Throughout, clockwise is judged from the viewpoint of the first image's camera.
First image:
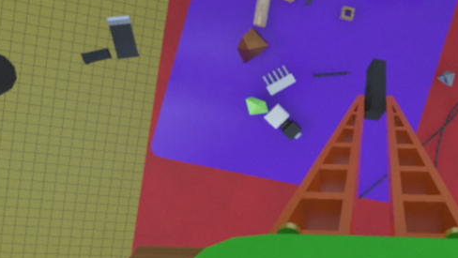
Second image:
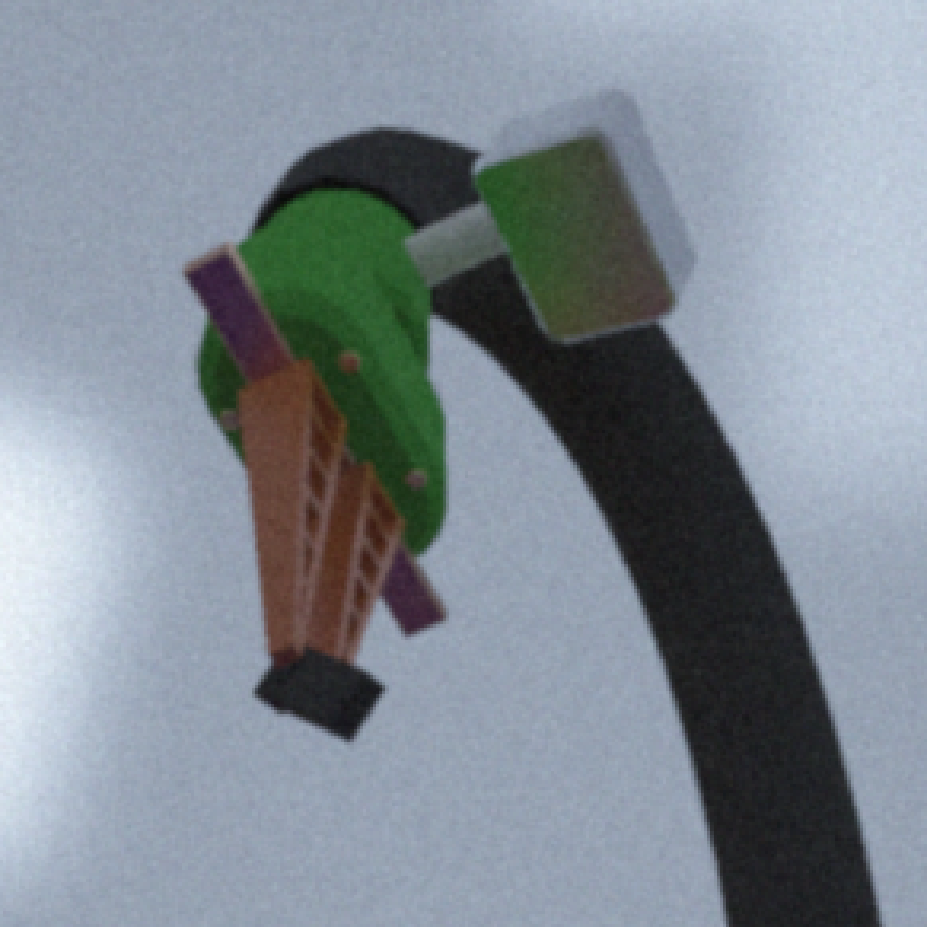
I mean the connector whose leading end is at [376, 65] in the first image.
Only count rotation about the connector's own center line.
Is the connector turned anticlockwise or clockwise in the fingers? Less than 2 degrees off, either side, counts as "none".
Clockwise
